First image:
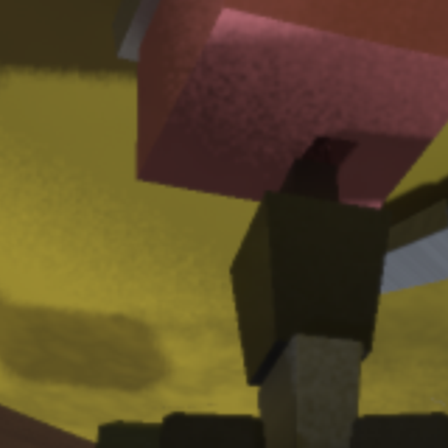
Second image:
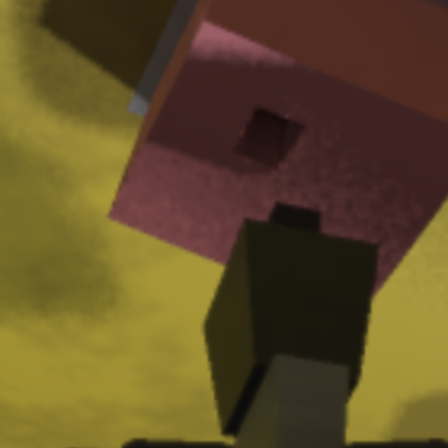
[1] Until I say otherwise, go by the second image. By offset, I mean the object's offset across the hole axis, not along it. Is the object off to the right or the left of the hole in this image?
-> The right
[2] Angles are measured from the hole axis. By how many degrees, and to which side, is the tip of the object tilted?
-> 6.5° to the left
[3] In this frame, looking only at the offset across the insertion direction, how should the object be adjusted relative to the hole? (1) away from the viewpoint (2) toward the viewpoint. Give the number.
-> 2
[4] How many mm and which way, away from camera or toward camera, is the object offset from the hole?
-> 6 mm away from the camera.
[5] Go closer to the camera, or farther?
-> Closer.
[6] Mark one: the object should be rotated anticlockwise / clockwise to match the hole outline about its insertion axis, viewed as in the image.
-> clockwise
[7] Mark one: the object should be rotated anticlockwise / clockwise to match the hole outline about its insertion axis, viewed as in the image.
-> clockwise
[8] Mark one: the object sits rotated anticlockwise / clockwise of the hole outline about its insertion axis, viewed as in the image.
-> anticlockwise
